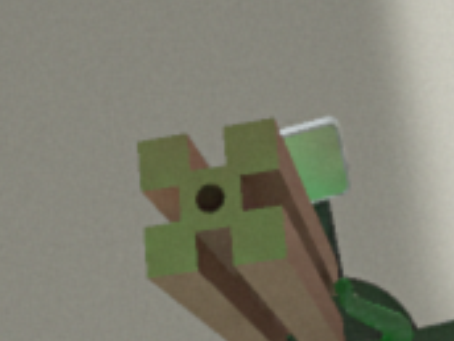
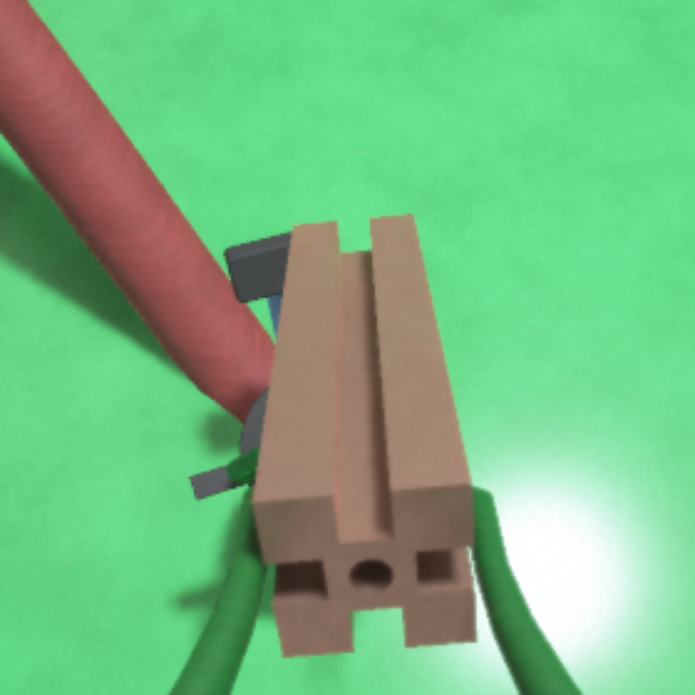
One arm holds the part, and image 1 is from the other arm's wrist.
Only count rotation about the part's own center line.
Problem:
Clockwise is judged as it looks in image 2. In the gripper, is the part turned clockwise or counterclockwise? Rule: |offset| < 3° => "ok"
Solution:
Counterclockwise
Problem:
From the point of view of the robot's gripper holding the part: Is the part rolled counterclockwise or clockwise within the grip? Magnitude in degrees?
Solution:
7° counterclockwise
